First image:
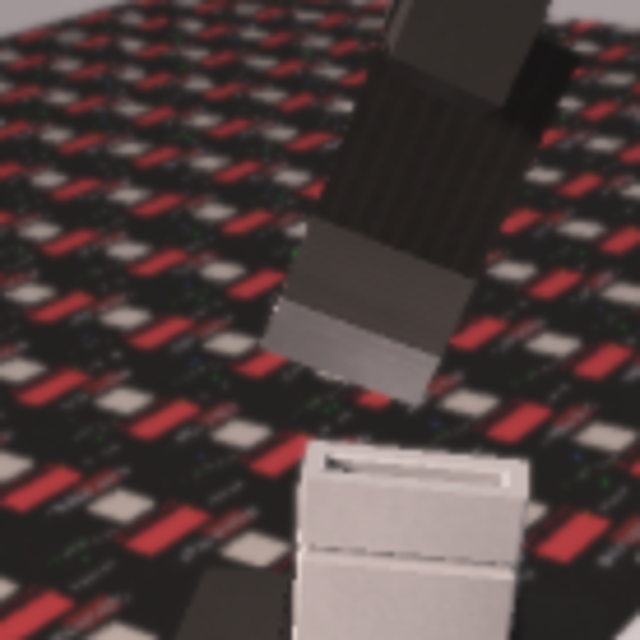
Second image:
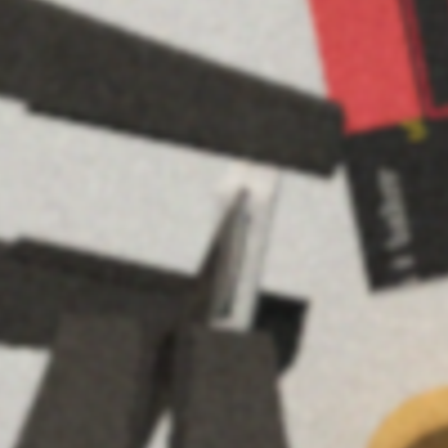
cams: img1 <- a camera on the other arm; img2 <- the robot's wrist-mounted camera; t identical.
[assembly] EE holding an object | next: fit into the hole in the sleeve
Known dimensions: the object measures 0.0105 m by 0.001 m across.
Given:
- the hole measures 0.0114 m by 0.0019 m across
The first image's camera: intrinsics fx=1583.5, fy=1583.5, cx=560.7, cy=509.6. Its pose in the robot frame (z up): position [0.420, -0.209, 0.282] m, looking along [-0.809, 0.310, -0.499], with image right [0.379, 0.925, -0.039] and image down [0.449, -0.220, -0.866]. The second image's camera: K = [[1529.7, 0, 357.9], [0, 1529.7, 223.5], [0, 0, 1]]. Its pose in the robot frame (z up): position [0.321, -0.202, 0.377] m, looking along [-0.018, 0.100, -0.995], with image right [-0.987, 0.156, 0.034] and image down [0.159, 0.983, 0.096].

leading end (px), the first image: (340, 374)
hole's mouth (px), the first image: (417, 469)
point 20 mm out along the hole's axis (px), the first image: (444, 176)
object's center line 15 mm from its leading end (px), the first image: (425, 175)
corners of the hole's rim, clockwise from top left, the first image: (331, 454), (504, 470), (503, 484), (328, 468)
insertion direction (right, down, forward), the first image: [-0.13, 0.86, 0.50]
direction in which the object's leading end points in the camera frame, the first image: [-0.41, 0.72, 0.56]
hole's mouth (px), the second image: (230, 271)
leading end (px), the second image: (237, 236)
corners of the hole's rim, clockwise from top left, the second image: (231, 212), (251, 216), (229, 329), (210, 326)
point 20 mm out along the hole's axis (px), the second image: (207, 340)
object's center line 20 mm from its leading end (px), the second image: (171, 360)
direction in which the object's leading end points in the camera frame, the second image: [0.19, -0.48, 0.85]
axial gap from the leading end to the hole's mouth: 6 mm
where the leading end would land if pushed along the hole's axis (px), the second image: (243, 218)
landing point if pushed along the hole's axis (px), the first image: (335, 459)
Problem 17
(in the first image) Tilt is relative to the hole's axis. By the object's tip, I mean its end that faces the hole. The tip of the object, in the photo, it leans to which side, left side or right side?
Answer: left
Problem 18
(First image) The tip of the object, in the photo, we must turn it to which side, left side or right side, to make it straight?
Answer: right
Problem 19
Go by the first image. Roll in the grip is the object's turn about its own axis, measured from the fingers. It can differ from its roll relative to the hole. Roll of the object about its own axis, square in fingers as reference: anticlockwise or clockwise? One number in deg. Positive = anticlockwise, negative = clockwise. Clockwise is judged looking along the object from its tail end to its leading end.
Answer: -3
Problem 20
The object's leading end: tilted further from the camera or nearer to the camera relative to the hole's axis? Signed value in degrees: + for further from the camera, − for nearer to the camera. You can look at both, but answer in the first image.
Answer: 8
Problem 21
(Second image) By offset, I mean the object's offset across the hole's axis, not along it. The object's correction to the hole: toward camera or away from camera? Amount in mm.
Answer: Away from camera, 5 mm.
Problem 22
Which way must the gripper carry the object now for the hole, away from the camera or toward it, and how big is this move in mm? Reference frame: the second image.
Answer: Away from the camera, 5 mm.
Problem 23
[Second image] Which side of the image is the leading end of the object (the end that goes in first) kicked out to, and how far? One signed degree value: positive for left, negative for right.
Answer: -5°
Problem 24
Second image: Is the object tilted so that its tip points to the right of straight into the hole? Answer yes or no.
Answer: yes
